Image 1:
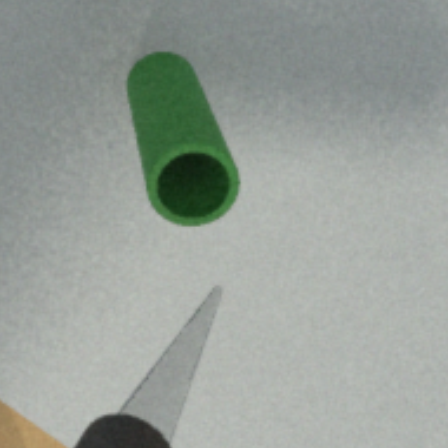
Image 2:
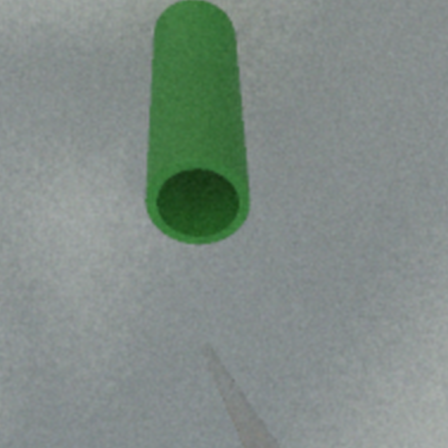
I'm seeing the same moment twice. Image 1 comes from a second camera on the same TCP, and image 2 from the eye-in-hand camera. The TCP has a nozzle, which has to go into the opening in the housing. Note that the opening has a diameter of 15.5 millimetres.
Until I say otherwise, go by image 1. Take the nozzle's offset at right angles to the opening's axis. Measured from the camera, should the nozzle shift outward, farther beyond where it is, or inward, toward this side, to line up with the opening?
Inward

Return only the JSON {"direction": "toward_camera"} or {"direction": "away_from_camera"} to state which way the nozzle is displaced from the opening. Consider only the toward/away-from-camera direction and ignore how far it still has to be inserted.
{"direction": "away_from_camera"}

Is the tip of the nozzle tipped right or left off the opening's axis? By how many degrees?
Right, 17 degrees

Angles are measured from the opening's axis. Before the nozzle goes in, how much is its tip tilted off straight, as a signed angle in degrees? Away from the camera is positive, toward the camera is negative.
+11°

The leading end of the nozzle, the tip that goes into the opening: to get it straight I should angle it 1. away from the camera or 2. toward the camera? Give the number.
2
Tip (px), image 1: [218, 290]
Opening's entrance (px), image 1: [193, 185]
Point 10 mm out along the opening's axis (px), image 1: [199, 205]
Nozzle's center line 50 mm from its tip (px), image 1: [139, 436]
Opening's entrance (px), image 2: [198, 203]
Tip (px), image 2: [205, 347]
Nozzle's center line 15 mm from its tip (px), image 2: [242, 413]
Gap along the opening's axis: 42.4 mm
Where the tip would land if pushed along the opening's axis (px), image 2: [201, 196]
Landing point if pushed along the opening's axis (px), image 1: [189, 192]

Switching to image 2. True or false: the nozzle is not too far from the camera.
True
